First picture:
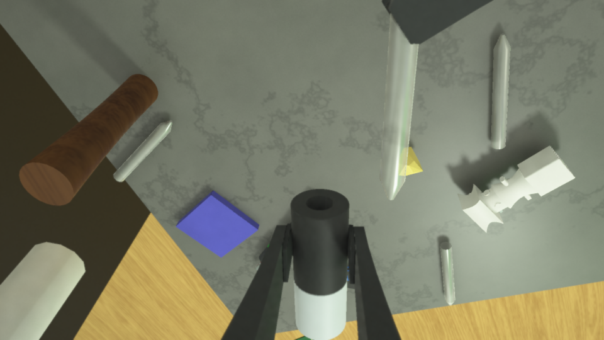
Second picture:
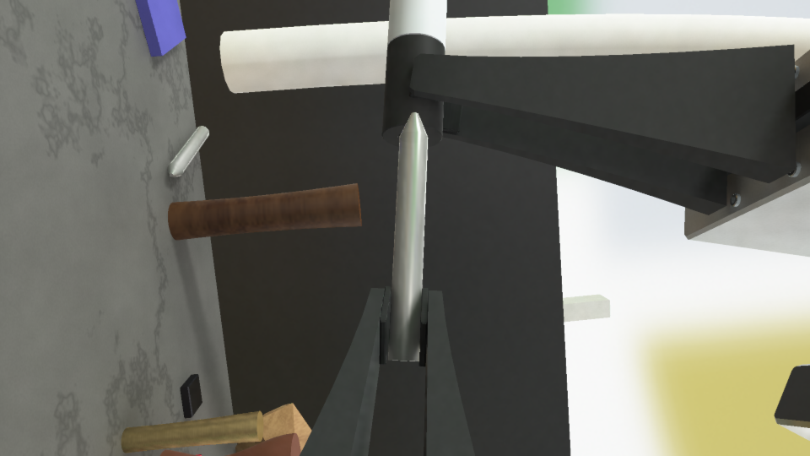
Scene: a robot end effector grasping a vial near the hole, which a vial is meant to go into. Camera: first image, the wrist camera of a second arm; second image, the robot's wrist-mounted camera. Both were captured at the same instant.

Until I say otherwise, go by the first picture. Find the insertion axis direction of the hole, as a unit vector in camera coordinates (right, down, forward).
[0.03, 0.89, 0.45]
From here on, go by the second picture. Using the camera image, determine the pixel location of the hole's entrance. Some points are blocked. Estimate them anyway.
(412, 137)
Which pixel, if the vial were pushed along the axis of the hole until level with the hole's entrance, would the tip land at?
(415, 105)
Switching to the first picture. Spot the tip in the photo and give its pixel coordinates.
(390, 198)
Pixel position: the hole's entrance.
(319, 202)
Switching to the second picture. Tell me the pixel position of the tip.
(414, 113)
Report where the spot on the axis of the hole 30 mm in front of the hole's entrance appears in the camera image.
(408, 216)
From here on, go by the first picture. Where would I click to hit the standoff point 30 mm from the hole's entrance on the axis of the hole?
(319, 128)
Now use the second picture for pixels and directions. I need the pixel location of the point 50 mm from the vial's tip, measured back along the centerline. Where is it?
(407, 268)
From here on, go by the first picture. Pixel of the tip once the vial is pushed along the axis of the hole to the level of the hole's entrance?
(390, 205)
